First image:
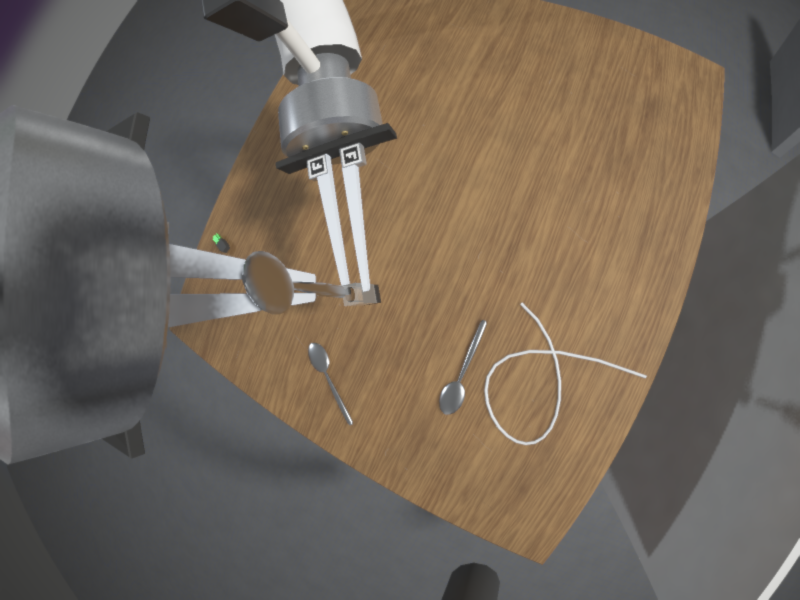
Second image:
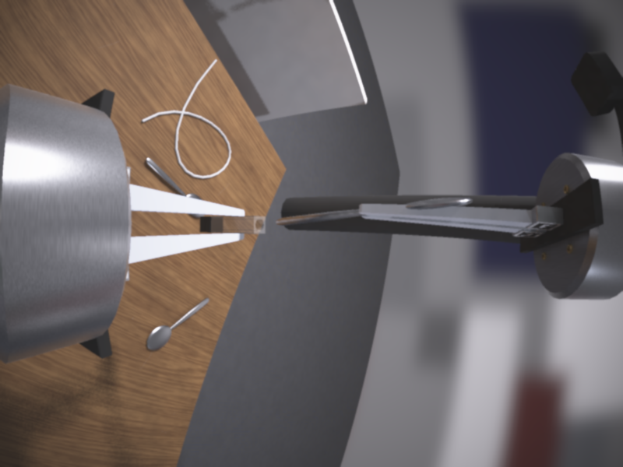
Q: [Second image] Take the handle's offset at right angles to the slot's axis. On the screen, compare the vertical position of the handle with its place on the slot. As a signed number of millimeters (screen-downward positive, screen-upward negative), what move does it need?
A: +1.8 mm

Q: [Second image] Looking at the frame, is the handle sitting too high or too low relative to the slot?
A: Too high

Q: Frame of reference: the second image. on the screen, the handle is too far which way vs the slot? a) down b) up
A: b

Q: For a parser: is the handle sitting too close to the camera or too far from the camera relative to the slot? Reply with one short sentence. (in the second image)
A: It is too close to the camera.

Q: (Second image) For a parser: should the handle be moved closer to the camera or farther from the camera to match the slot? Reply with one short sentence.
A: It should be moved farther from the camera.

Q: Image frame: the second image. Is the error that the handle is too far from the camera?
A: No

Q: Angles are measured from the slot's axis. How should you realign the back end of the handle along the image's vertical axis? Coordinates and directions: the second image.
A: Tilt it down

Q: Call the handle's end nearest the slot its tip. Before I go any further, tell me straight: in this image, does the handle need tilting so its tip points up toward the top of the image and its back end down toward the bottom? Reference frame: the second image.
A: Yes

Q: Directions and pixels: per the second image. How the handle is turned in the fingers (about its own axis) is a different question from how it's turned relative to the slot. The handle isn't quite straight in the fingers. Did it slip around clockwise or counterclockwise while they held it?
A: It slipped around counterclockwise, 15 degrees.
